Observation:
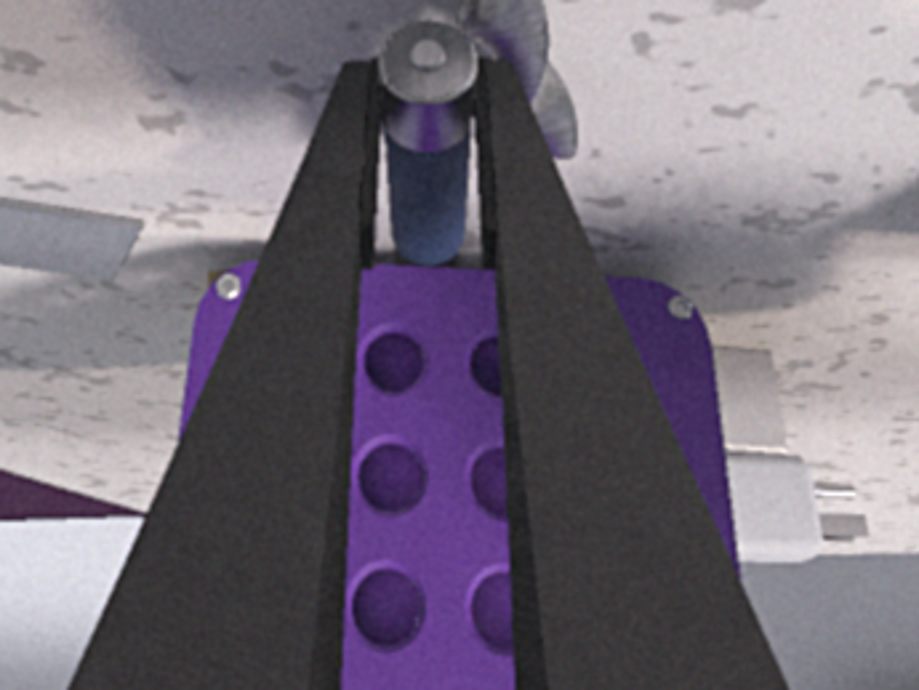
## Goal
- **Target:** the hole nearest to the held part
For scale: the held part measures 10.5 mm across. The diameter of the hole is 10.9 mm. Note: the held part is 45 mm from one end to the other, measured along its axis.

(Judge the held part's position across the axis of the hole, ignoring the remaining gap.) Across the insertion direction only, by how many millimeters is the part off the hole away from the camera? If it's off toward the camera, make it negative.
+3.4 mm
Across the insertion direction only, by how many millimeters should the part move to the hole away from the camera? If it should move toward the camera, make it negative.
-3.4 mm
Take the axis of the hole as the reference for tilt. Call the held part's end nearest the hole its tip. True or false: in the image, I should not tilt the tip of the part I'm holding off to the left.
False
